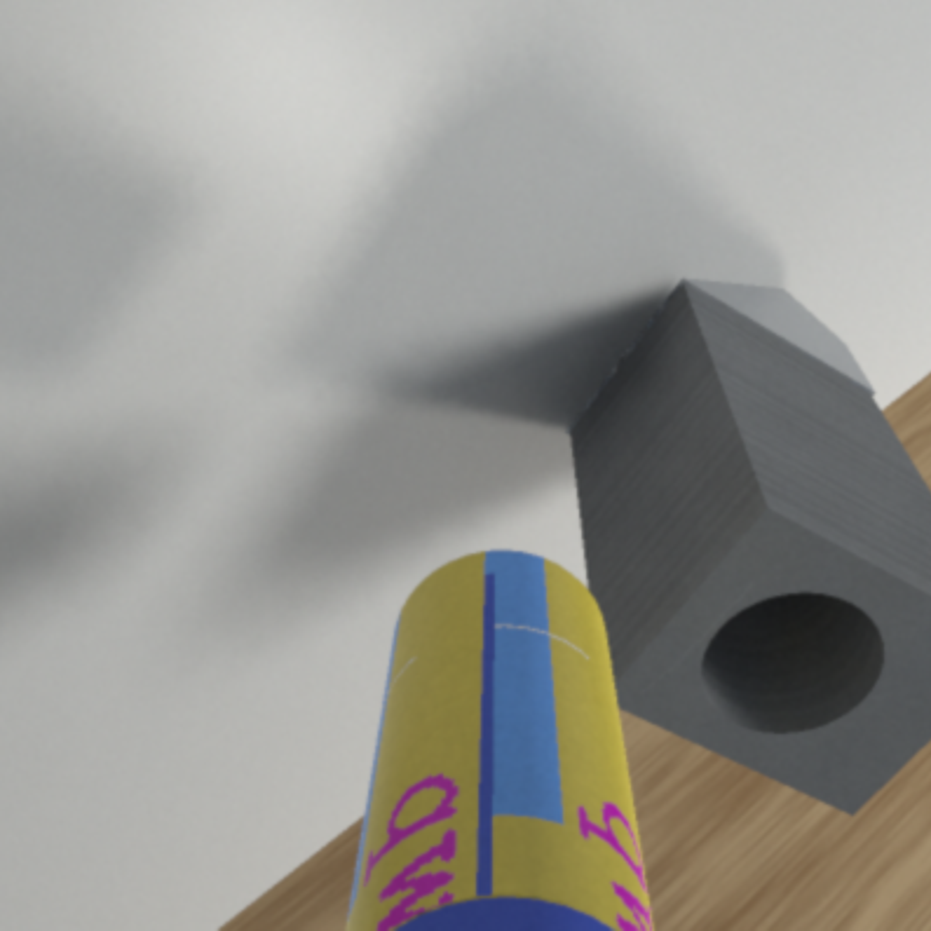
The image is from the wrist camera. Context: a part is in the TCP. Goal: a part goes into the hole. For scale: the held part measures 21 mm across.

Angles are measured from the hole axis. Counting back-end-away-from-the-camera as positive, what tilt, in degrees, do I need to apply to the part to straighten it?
9 degrees
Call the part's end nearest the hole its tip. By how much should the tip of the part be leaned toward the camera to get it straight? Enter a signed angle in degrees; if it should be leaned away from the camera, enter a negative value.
9°
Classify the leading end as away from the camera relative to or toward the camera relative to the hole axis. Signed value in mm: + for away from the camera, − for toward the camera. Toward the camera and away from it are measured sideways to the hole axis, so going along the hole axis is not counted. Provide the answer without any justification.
-23.2
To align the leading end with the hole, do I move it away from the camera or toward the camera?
away
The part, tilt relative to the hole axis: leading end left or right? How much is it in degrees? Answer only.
left, 2°
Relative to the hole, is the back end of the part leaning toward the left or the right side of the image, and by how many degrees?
Toward the right side, 2 degrees
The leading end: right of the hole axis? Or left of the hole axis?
left
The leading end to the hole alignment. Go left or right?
right
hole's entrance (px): [792, 665]
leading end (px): [500, 643]
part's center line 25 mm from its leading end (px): [500, 844]
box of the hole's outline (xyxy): [700, 592, 884, 733]
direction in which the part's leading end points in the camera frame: [-0.04, -0.23, 0.97]
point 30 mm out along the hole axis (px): [877, 916]
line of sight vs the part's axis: 35°
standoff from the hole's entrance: 12.7 mm
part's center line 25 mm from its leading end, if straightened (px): [501, 885]
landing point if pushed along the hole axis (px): [499, 556]
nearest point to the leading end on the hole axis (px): [823, 757]
